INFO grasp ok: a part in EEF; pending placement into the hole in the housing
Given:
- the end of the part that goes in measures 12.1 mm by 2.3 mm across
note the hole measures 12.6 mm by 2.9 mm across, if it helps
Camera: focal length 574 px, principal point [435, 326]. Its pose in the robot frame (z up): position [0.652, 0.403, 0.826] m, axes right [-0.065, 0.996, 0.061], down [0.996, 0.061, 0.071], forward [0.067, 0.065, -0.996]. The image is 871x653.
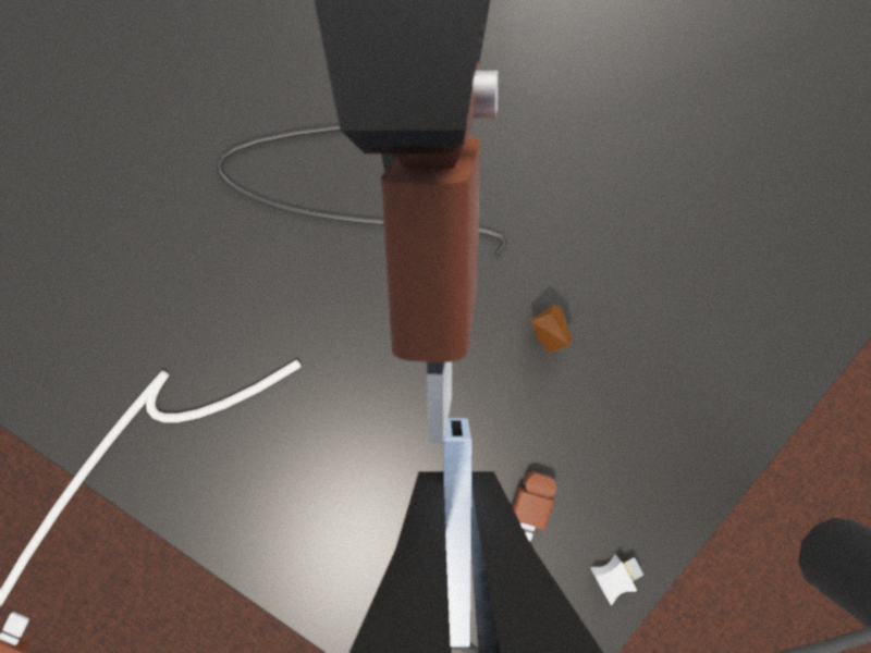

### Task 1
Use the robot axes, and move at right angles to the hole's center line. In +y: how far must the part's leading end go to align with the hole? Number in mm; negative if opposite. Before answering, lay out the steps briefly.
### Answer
Move right ≈ 3.2 mm, along [-0.06, 0.99, 0.09]
Move away from the camera ≈ 48.6 mm, along [-0.09, 0.08, -0.99]
y: 3.2 × 0.99 + 48.6 × 0.08 = 7.1 mm
=> 7.1

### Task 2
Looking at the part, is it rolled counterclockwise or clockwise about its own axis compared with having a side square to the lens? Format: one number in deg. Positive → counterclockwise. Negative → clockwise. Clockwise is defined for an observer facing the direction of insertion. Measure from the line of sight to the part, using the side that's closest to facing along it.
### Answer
-7

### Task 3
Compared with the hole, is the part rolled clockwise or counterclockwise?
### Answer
Clockwise

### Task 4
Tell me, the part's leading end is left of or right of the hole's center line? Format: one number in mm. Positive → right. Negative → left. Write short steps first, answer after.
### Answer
Tip at [440, 420], hole at [456, 428]
Gap along the axis ≈ 18.2 mm
Pushed straight in, it lands at [440, 524]
Its miss has a component of 15.1 px left
Scale that way ≈ 4.77 px/mm
Offset = 15.1 / 4.77 = 3.2 mm
=> -3.2

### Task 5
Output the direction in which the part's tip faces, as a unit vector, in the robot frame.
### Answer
[0.91, 0.10, -0.41]

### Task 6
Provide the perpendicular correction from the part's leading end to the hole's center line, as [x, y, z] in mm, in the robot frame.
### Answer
[-4.8, 7.1, -47.9]

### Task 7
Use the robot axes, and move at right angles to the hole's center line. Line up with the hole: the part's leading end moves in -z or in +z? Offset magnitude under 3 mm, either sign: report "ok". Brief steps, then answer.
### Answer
Move right ≈ 3.2 mm, along [-0.06, 0.99, 0.09]
Move away from the camera ≈ 48.6 mm, along [-0.09, 0.08, -0.99]
z: 3.2 × 0.09 + 48.6 × -0.99 = -47.8 mm
=> -z

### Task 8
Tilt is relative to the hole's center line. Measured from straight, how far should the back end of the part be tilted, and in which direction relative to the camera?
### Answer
19°, away from the camera

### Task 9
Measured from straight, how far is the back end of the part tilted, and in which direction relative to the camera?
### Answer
19°, toward the camera

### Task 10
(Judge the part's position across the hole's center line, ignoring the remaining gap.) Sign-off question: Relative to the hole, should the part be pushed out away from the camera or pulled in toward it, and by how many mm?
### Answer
Out away from the camera, 48.6 mm

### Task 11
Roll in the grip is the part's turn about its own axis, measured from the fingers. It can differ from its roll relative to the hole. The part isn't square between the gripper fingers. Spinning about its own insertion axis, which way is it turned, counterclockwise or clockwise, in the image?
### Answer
clockwise

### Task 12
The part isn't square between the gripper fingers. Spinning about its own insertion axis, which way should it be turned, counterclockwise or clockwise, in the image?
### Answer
counterclockwise
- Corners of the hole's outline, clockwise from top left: [450, 420], [461, 420], [463, 436], [451, 436]
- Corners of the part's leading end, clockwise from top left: [438, 399], [450, 399], [443, 443], [429, 442]
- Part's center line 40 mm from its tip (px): [436, 173]
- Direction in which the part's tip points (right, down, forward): [0.02, 0.88, 0.48]
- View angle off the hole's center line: 71°
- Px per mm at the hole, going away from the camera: 1.3
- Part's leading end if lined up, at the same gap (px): [457, 357]
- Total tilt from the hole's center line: 19°
